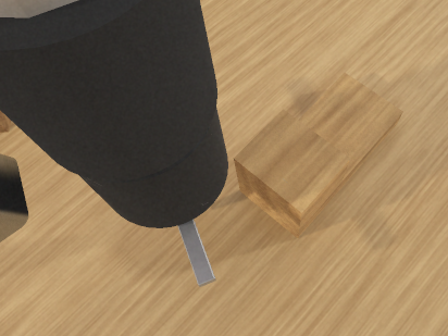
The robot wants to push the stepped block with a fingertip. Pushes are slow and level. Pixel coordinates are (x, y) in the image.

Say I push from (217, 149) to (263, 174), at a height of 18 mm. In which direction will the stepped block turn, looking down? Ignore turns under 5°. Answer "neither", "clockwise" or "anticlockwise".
anticlockwise

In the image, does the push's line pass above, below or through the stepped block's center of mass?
Below it

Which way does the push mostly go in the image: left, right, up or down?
right
